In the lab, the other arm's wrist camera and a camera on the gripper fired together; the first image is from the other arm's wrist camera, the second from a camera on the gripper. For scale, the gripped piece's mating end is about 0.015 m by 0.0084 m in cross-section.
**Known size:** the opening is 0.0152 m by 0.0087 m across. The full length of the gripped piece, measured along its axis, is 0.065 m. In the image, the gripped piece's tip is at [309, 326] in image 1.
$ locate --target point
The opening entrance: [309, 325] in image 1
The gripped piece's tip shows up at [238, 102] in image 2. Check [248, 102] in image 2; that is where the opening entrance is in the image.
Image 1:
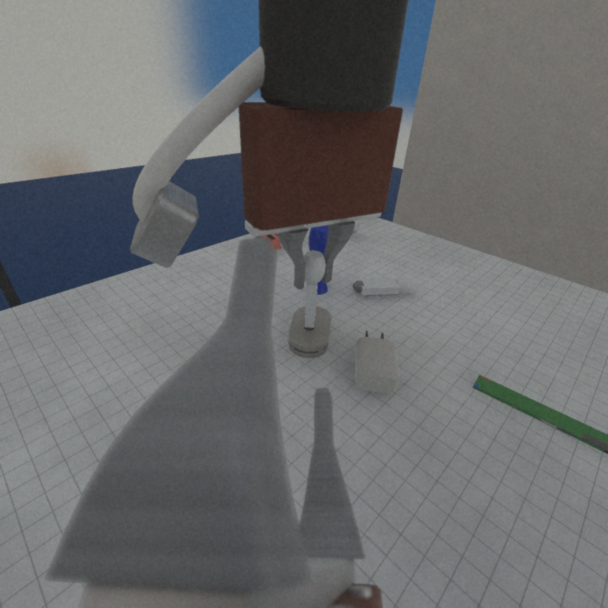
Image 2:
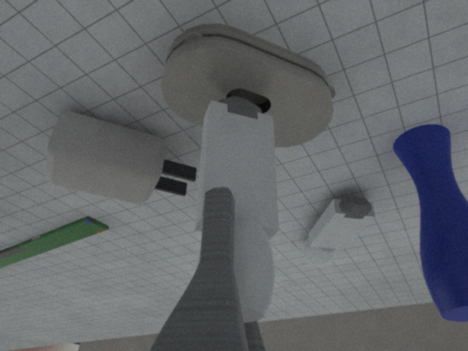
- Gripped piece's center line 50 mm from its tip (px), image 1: [312, 273]
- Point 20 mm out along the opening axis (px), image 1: [310, 305]
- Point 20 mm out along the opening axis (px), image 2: [248, 150]
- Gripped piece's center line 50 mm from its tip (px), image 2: [235, 249]
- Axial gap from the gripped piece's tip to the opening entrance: 2 mm
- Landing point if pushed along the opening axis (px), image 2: [238, 98]
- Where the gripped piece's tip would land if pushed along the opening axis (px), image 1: [309, 327]
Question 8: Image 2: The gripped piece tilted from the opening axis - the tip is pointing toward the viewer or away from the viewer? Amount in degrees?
0 degrees
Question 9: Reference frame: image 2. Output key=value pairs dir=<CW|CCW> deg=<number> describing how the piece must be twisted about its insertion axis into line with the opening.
dir=CW deg=6
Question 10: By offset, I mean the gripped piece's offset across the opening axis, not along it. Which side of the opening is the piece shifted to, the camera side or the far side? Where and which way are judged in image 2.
The camera side, 2 mm.
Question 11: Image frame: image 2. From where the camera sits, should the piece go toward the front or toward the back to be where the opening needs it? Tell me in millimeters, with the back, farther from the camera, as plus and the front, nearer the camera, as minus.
+2 mm
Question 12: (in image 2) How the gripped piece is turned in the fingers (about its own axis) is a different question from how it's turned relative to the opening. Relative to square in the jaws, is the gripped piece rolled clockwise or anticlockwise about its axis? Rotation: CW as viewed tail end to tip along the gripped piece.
Clockwise
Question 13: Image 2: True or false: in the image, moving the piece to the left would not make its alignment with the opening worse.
False
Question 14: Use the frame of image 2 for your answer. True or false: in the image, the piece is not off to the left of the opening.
False
